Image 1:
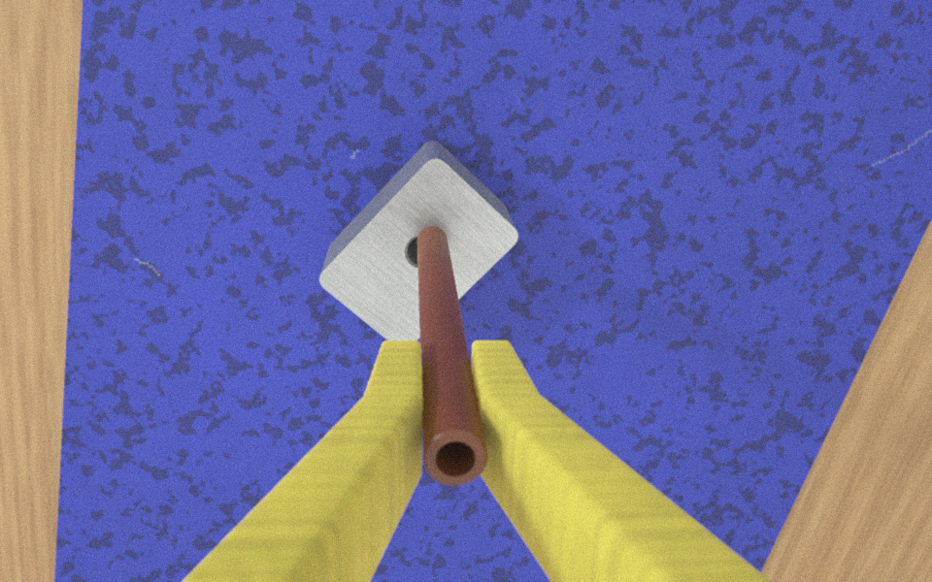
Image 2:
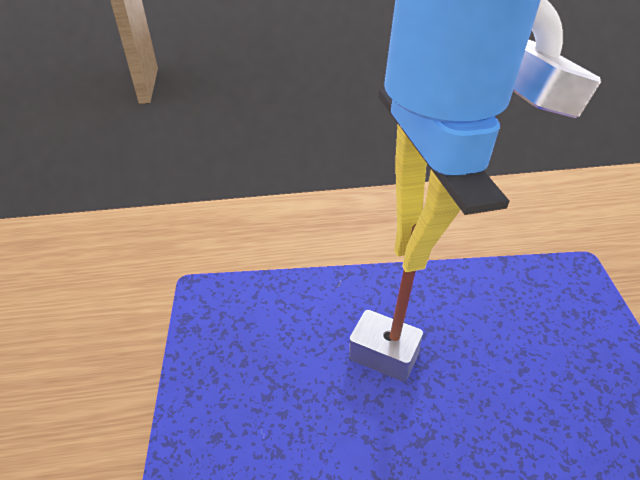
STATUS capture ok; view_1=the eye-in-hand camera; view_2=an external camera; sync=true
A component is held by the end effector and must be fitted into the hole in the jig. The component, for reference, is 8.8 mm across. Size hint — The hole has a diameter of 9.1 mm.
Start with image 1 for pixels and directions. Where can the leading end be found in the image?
x=432, y=240

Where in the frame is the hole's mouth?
x=422, y=251

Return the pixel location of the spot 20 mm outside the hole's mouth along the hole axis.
x=423, y=276

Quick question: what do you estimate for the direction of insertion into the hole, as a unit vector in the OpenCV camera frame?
[-0.07, -0.37, 0.93]

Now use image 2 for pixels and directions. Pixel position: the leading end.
x=394, y=336

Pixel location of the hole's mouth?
x=389, y=335

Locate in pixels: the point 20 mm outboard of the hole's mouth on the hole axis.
x=391, y=320

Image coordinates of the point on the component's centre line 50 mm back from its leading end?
x=404, y=295

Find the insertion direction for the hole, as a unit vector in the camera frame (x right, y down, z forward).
[0.02, 0.73, 0.69]

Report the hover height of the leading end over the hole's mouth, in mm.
0.9 mm

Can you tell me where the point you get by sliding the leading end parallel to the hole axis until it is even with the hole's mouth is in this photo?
x=394, y=337

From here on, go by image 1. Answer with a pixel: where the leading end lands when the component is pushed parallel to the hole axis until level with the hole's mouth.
x=432, y=239

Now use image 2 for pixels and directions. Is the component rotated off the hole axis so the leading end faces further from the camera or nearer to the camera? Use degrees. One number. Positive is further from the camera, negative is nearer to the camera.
-2

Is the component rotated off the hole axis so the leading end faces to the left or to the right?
left

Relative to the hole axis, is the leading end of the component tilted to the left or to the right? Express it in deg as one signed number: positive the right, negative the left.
-3

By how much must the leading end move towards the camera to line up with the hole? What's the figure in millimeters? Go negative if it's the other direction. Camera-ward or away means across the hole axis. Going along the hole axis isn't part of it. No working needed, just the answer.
-0.8

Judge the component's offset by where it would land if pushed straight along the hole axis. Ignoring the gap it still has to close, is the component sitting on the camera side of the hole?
Yes

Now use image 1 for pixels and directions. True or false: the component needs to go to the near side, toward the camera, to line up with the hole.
False
